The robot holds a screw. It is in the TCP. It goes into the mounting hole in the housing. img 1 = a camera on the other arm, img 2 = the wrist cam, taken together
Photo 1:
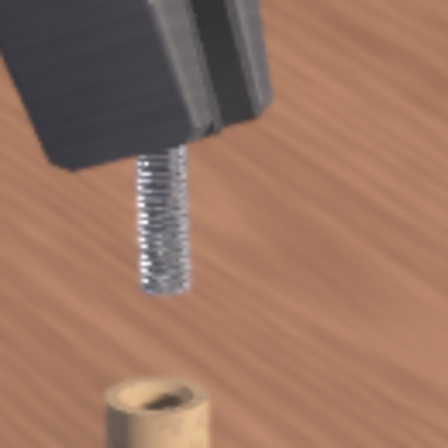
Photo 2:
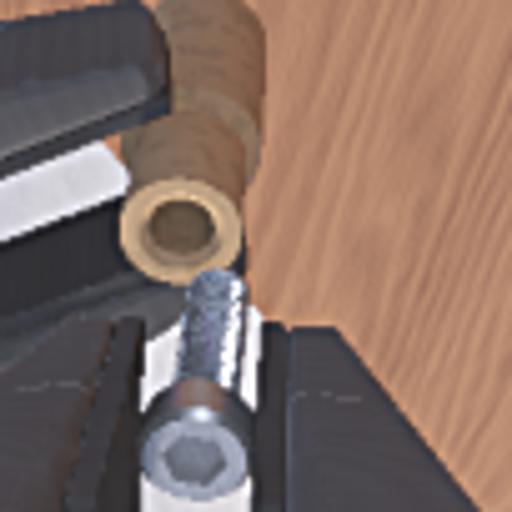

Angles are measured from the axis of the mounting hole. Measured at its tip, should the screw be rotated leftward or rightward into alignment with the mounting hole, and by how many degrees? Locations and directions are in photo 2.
Leftward, 2°
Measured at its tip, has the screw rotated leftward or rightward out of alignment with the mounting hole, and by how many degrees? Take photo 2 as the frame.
Rightward, 2°
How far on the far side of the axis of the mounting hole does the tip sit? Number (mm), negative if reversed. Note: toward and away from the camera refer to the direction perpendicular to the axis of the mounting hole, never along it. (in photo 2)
-1.1
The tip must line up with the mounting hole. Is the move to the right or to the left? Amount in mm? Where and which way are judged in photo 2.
Left, 4.2 mm
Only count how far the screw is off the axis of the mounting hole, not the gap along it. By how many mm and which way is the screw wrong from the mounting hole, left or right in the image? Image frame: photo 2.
4.2 mm right
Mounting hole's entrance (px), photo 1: [156, 395]
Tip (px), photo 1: [165, 287]
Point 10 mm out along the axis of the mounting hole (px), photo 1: [155, 311]
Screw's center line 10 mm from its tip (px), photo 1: [162, 202]
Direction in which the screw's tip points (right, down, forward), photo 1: [0.01, 0.95, 0.31]
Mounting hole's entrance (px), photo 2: [180, 232]
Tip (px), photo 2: [219, 294]
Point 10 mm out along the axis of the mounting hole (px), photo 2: [173, 290]
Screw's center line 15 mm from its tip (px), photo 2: [204, 397]
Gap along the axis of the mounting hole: 11.5 mm
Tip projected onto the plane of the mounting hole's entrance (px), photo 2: [224, 226]
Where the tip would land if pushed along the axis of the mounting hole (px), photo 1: [165, 381]
